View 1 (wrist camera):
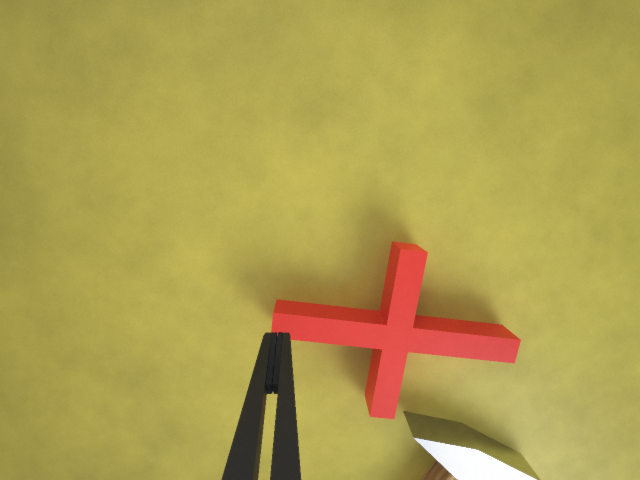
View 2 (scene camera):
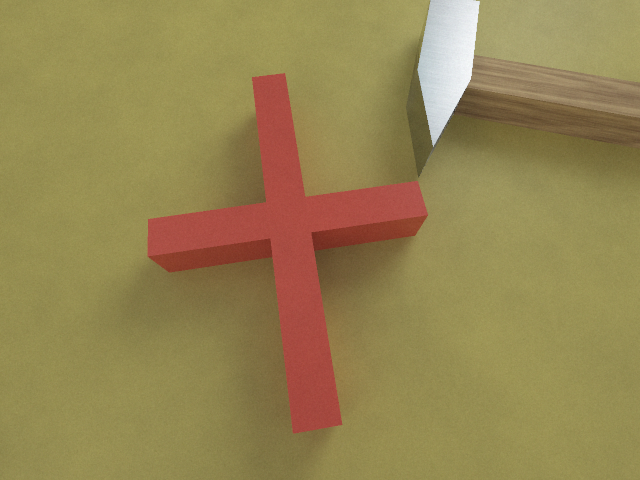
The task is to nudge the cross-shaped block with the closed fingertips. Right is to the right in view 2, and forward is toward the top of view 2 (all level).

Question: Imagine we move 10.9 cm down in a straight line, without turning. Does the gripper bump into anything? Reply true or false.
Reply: false
